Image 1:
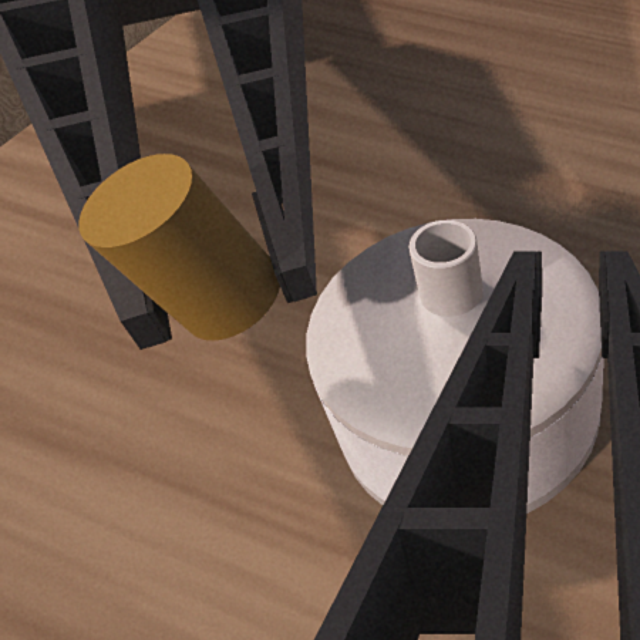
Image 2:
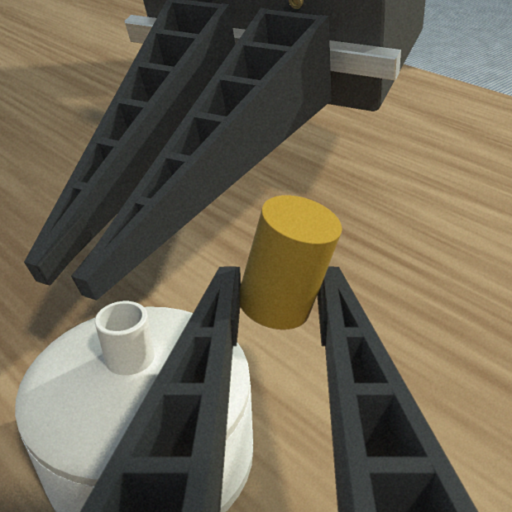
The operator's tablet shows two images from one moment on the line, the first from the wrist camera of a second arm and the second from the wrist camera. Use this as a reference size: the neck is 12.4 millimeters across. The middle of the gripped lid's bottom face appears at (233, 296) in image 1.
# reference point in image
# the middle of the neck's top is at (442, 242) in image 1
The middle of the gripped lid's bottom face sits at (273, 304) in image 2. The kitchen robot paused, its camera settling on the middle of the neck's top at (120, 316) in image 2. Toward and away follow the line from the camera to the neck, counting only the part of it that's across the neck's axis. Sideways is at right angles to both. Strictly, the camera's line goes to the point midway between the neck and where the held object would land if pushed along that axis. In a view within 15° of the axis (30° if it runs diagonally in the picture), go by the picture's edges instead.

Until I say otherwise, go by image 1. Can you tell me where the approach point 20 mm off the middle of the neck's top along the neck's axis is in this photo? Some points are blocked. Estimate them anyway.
(427, 156)

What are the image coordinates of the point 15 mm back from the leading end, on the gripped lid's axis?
(178, 241)

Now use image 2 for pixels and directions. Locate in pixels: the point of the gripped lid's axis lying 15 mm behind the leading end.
(290, 255)

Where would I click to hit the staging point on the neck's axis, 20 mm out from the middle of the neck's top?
(105, 248)

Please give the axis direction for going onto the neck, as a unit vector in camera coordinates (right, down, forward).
[0.00, 0.76, 0.64]

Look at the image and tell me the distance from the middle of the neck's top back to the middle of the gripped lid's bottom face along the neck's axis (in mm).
3.1 mm

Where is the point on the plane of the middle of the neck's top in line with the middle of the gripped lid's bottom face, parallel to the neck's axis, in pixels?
(273, 314)

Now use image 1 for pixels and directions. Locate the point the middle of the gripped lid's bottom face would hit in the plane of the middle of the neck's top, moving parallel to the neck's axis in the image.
(239, 308)

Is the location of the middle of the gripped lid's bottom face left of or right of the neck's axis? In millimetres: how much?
left, 36.7 mm

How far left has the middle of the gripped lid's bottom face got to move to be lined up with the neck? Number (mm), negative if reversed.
-36.7

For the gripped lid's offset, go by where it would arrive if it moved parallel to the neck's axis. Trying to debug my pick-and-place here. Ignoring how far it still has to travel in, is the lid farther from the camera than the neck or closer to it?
Closer

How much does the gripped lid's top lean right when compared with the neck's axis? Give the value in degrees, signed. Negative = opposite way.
-14.4

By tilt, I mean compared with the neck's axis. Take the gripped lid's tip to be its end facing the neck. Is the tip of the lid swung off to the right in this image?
Yes.
